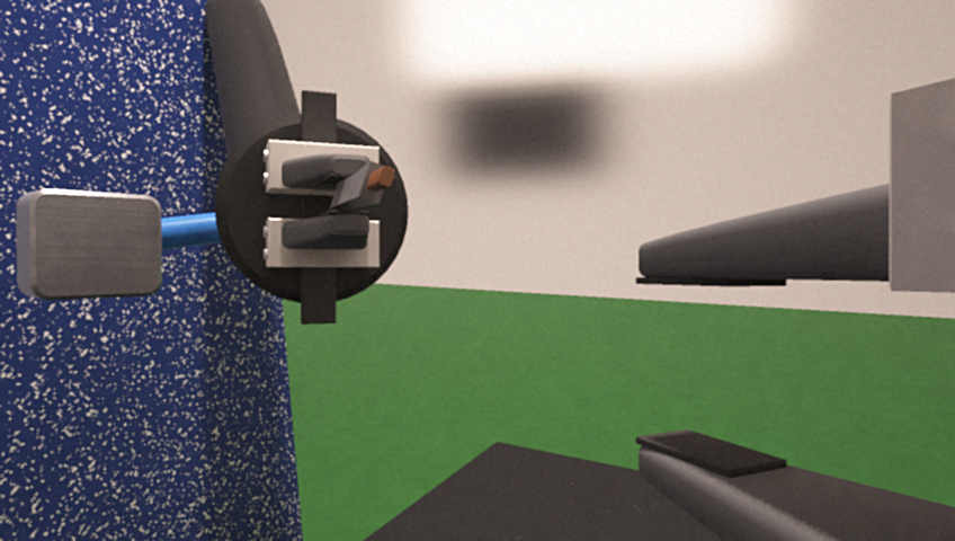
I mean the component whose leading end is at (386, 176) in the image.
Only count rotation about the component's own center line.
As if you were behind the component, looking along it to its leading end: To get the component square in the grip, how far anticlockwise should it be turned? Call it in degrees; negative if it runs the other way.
-18
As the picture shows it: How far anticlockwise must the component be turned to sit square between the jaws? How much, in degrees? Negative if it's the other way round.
18
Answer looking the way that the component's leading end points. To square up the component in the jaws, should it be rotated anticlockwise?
No
